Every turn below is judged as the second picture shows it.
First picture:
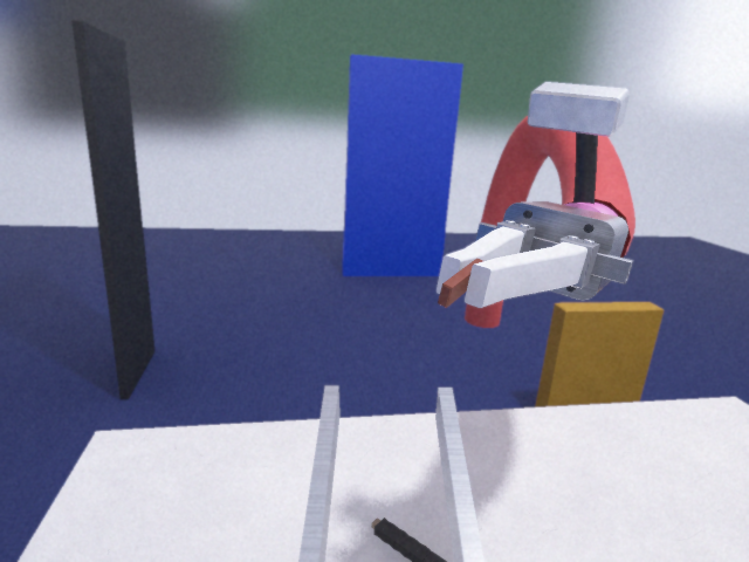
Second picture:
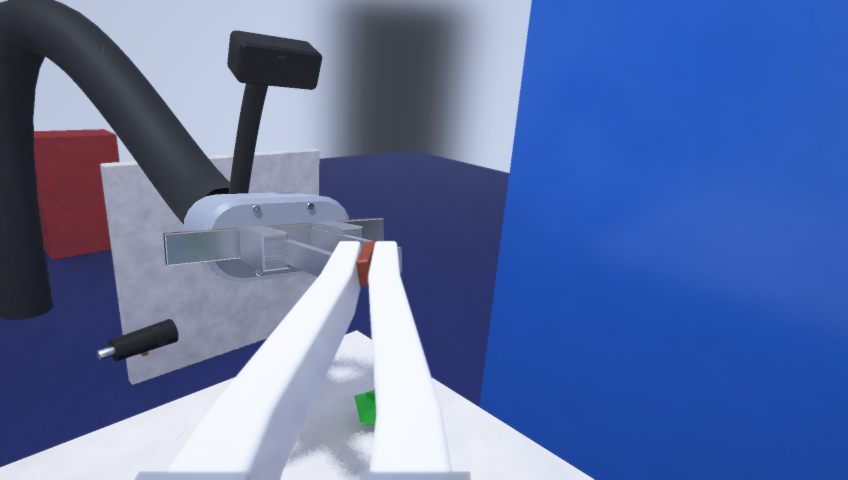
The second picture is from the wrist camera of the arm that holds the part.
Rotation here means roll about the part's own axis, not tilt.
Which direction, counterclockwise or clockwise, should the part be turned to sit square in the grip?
clockwise
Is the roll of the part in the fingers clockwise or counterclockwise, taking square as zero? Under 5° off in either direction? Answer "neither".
counterclockwise
